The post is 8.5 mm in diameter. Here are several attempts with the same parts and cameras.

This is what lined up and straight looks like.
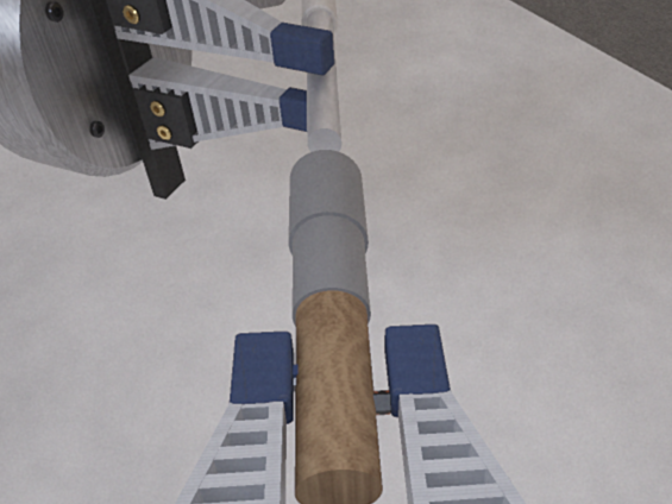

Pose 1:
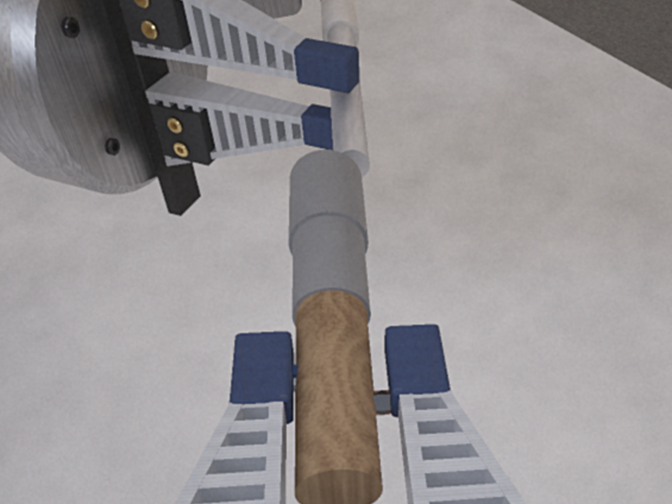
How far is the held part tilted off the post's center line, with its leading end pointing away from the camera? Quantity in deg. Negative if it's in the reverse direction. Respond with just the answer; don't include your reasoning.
0

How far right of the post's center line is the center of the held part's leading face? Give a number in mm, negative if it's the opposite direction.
-6.3
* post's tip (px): [352, 165]

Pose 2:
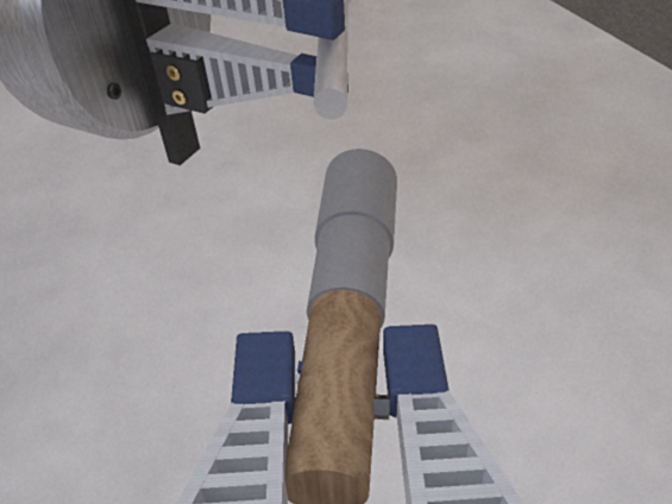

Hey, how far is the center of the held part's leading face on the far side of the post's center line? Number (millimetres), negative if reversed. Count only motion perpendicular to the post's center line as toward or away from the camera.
4.4

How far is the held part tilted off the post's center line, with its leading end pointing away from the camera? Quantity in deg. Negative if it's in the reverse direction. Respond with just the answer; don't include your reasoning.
0

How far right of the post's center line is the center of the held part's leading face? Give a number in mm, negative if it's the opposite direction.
7.6
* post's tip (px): [330, 104]
